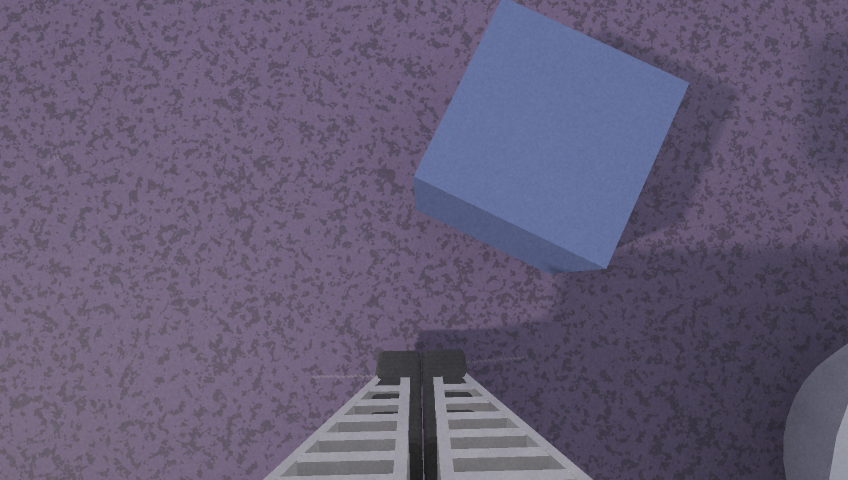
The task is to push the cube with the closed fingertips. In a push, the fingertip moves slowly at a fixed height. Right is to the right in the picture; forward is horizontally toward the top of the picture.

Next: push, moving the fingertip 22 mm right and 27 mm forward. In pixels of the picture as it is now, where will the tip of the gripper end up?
[526, 239]

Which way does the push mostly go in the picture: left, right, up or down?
up

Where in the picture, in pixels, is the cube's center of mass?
[529, 156]

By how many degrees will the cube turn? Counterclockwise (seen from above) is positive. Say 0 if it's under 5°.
21

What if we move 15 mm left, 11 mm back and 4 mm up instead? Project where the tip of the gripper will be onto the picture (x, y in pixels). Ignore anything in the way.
[343, 438]
